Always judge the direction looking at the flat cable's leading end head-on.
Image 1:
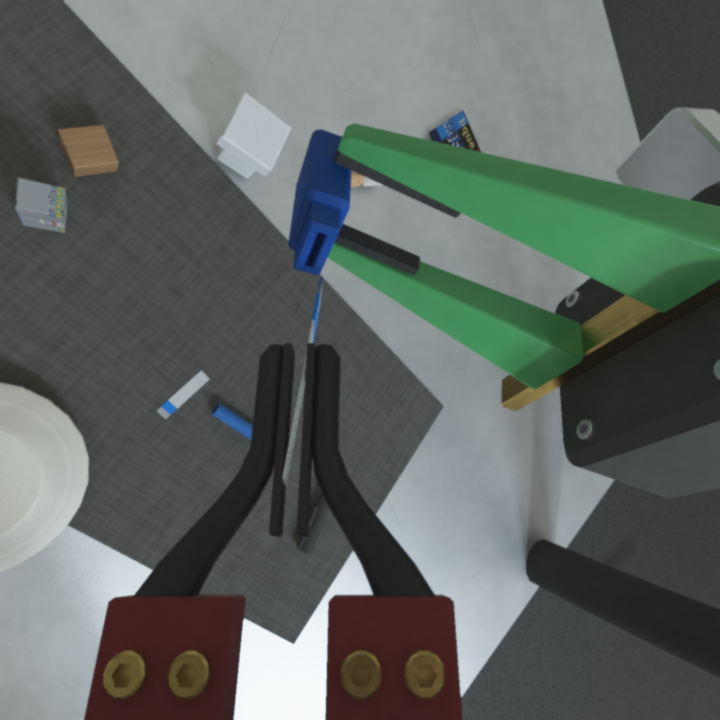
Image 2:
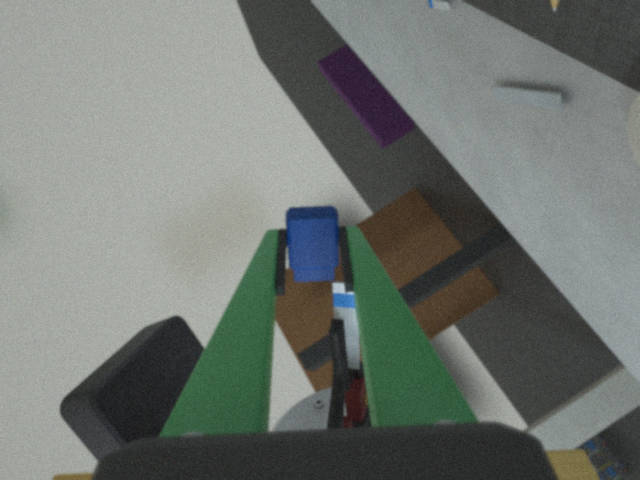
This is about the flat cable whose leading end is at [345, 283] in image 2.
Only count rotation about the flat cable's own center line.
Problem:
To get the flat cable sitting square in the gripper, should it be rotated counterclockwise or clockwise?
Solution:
clockwise
